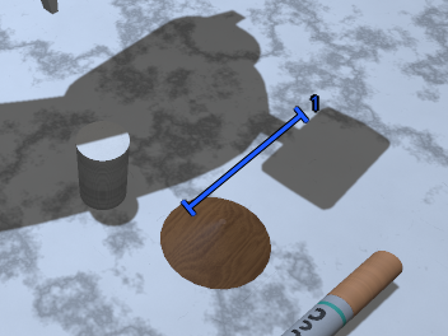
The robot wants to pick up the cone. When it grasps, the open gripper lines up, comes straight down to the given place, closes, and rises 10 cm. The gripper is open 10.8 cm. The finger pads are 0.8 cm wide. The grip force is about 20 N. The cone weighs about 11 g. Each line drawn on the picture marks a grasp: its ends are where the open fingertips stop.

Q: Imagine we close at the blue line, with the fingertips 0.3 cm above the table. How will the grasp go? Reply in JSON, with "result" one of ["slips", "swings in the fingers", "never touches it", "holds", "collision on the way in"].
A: {"result": "collision on the way in"}
